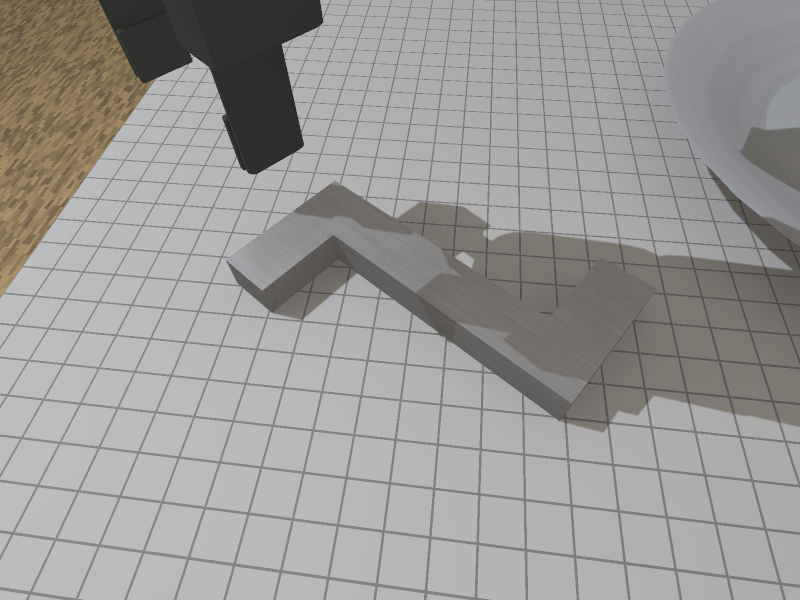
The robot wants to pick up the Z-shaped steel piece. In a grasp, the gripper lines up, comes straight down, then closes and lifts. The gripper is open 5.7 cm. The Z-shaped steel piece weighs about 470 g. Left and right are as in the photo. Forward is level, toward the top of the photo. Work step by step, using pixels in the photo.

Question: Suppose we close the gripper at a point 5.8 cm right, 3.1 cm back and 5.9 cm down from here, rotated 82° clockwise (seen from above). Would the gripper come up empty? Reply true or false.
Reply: Open fingertips: (357, 355) and (454, 253)
Their height above the table: 0.6 cm
Way in: clear.
The fingers overlap it by 0.9 cm from their tips.
Width at the pads: 2.1 cm
Once gripped, the pads press on it head-on.
Weight: about 470 g
Center of mass: (433, 285), 0.4 cm horizontally from the middle of where it's gripped
The pads can hold that.
Answer: false
